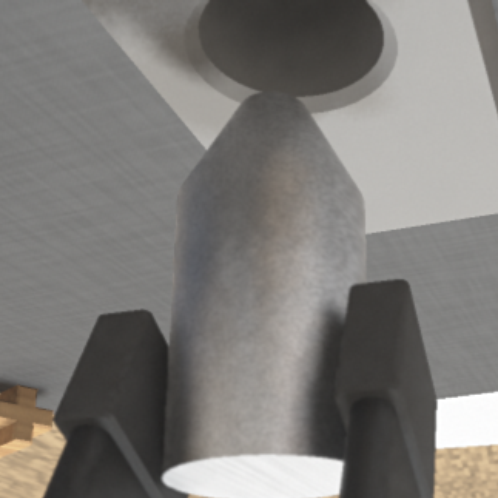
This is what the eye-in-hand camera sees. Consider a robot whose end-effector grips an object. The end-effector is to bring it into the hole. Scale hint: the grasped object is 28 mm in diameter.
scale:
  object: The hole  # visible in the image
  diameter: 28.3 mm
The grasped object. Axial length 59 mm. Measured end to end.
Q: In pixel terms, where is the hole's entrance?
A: (292, 51)
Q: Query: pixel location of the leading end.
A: (273, 112)
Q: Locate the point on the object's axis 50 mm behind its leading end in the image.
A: (269, 418)
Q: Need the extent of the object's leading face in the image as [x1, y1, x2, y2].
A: [239, 91, 307, 132]
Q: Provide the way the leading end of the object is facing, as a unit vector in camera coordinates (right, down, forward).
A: [-0.04, -0.94, 0.33]
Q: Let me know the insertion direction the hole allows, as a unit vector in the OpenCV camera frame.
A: [-0.04, -0.94, 0.33]
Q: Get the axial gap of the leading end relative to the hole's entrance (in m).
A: 0.0065 m
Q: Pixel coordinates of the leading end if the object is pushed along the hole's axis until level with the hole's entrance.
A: (274, 78)
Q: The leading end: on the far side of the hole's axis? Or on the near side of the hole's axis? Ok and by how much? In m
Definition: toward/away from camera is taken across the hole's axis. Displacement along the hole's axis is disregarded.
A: Far side, 0.0068 m
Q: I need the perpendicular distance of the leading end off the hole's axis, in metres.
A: 0.0073 m
